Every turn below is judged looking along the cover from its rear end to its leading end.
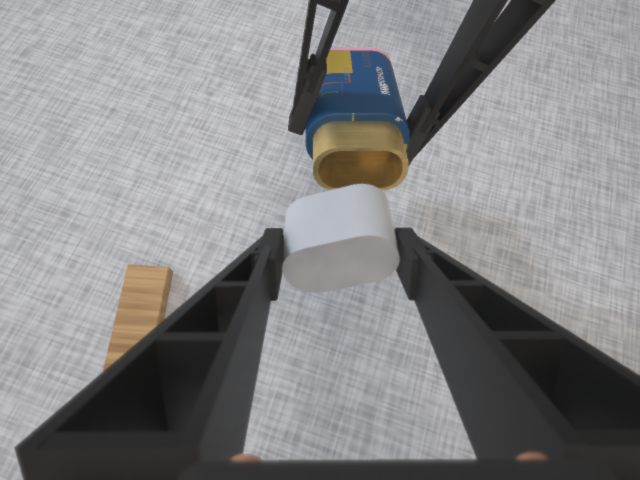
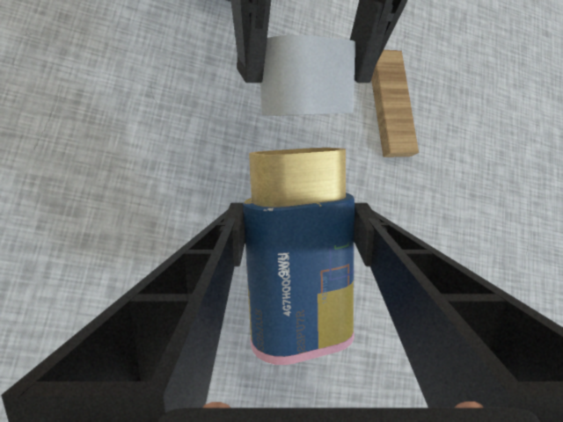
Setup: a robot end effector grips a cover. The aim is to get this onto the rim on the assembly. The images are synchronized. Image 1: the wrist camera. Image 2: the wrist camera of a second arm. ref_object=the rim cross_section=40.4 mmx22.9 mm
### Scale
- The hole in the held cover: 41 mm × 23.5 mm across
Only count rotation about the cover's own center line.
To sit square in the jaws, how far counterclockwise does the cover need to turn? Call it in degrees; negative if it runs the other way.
-17

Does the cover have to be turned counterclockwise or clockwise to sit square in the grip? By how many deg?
17° clockwise
